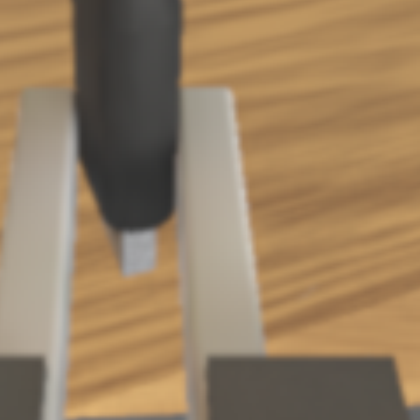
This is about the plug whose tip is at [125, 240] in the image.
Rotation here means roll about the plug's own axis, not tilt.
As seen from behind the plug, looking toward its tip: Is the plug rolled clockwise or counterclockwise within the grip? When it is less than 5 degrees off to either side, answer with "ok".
counterclockwise
